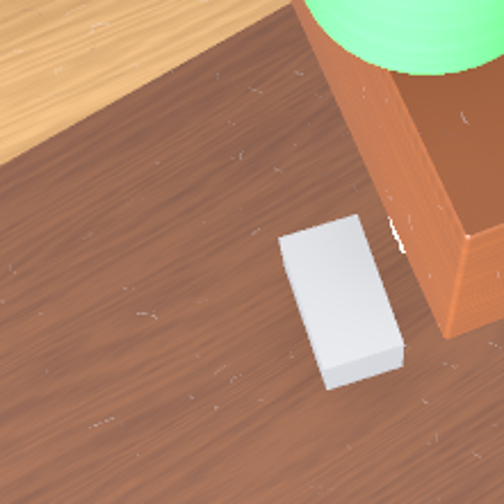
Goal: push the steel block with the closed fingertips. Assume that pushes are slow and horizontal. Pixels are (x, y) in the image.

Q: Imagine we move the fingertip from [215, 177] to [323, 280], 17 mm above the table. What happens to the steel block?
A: It slides along with almost no turn.
